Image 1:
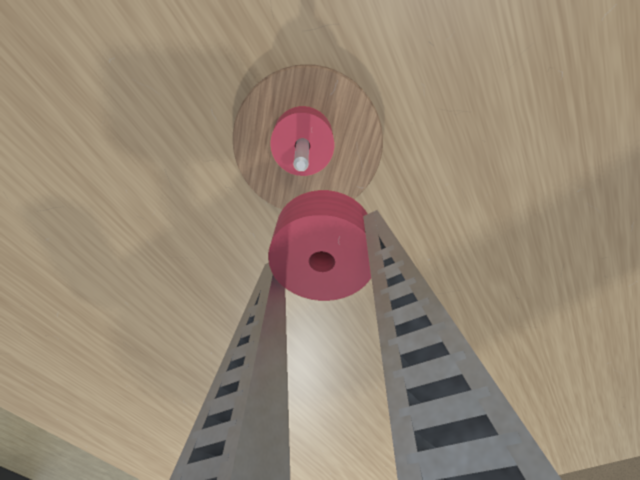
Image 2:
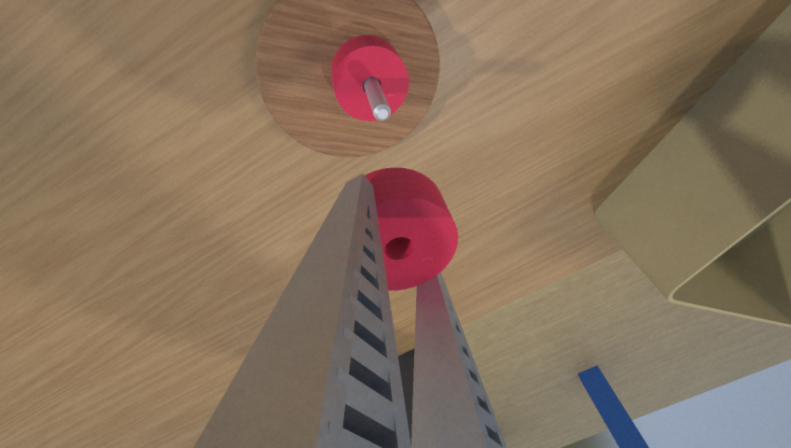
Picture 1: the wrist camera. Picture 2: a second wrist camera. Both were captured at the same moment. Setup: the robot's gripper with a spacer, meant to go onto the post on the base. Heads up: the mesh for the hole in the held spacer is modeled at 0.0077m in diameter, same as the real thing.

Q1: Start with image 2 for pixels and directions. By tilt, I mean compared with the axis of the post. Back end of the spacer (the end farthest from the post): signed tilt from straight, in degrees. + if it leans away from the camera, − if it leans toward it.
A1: -4°
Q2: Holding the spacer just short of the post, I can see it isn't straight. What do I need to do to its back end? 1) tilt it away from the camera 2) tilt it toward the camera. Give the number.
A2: 1
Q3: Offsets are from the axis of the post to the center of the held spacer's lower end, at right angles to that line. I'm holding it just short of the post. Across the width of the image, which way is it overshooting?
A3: To the left.
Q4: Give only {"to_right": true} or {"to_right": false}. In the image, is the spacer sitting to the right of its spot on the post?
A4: {"to_right": false}
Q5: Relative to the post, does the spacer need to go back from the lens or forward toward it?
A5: Forward toward the lens, 6.9 mm.
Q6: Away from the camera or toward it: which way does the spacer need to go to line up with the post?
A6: toward
